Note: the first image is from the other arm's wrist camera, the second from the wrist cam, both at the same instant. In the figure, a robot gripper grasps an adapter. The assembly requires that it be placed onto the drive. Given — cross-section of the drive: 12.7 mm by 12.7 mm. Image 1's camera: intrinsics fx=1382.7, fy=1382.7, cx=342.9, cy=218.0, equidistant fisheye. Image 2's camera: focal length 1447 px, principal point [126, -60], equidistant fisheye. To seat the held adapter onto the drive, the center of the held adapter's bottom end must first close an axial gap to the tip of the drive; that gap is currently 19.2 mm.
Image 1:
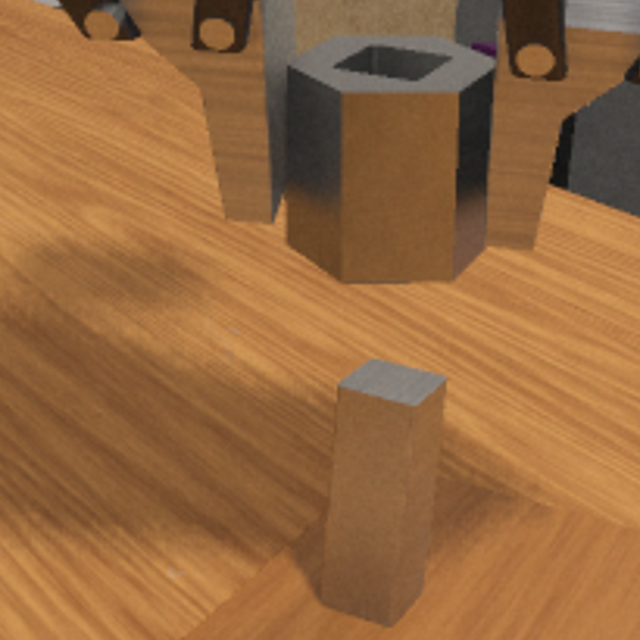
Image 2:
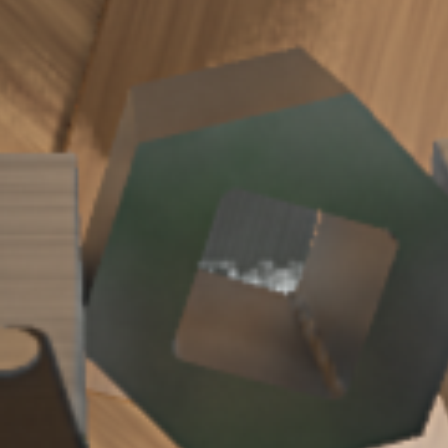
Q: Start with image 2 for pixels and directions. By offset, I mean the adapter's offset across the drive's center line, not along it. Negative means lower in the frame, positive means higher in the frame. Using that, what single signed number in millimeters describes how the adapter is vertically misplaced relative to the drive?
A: +5.3 mm

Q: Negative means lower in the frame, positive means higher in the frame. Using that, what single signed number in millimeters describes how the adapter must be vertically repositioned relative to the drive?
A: -5.3 mm

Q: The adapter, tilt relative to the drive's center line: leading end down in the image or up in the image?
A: Up

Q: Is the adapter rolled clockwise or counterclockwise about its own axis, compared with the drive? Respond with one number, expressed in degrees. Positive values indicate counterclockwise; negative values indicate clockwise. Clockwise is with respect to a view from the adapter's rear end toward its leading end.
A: -1

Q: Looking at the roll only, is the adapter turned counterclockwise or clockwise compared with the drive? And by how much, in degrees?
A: Clockwise, 1 deg

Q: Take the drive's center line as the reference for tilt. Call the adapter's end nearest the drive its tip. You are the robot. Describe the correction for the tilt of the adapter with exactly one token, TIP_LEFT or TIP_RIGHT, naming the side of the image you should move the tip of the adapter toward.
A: TIP_LEFT

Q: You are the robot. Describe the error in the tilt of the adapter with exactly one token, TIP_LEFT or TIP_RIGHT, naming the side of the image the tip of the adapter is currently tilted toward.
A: TIP_RIGHT

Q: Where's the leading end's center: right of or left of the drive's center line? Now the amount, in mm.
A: Left, 3.0 mm

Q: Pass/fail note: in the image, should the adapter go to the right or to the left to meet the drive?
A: To the right
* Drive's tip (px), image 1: [393, 381]
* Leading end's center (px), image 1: [389, 244]
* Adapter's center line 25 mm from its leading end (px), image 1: [393, 81]
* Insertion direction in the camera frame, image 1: [-0.07, 0.95, 0.29]
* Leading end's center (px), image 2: [247, 208]
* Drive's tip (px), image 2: [249, 240]
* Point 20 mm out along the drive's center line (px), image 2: [281, 267]
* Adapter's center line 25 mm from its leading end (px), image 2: [281, 285]
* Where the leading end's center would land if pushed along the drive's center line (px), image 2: [220, 189]
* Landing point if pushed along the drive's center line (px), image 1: [379, 365]

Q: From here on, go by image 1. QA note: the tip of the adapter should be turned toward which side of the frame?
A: Left
